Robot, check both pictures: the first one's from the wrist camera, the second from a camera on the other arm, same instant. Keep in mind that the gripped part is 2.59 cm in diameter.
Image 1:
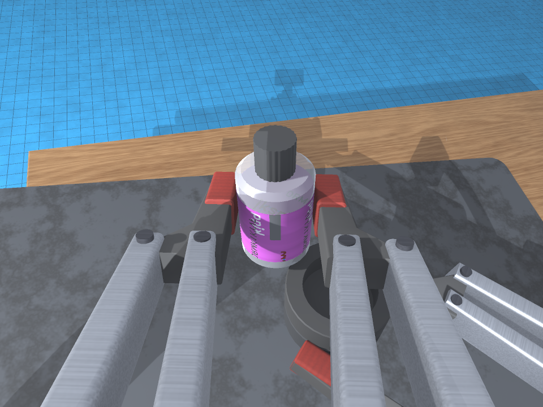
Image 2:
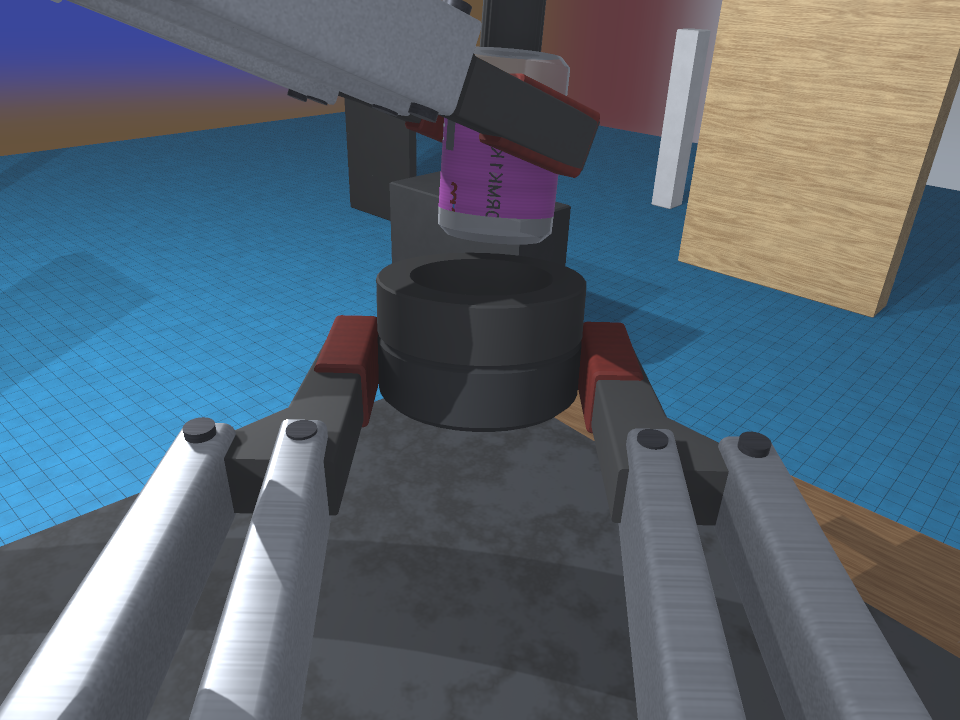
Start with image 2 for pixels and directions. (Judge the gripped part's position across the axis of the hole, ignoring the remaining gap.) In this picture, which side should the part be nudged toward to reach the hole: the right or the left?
It should be nudged toward the left.

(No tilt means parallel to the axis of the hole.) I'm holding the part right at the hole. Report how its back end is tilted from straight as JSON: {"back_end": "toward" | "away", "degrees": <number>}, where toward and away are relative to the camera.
{"back_end": "away", "degrees": 3}

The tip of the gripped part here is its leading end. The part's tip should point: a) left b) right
b

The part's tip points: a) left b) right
a

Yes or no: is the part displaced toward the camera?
No

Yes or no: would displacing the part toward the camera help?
Yes
